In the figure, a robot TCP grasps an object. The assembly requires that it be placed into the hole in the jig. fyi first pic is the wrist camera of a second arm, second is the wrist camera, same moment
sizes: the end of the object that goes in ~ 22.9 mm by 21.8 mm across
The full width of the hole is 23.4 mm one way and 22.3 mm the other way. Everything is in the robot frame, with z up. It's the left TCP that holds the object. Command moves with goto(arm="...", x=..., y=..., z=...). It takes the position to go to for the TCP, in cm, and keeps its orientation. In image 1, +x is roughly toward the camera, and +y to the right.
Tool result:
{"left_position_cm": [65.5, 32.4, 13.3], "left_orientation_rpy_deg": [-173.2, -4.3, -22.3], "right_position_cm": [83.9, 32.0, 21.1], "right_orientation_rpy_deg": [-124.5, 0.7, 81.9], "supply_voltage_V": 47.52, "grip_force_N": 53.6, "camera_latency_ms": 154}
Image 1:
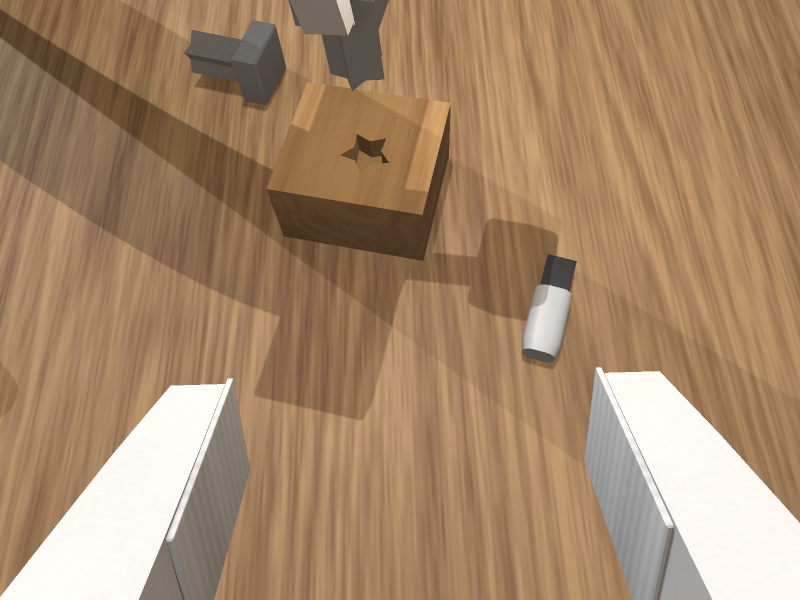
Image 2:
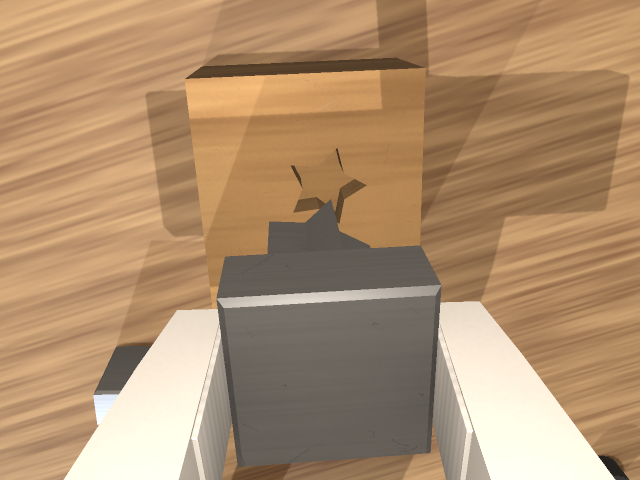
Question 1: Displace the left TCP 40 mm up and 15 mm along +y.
goto(arm="left", x=65.5, y=33.9, z=17.3)
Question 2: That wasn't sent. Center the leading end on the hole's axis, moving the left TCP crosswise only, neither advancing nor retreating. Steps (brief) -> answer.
Now at [65.5, 32.4, 13.3]
Move by [0.6, -0.2, 0.0]
x: 65.5 + 0.6 = 66.1
y: 32.4 - 0.2 = 32.2
z: 13.3 + 0.0 = 13.3
Answer: goto(arm="left", x=66.1, y=32.2, z=13.3)
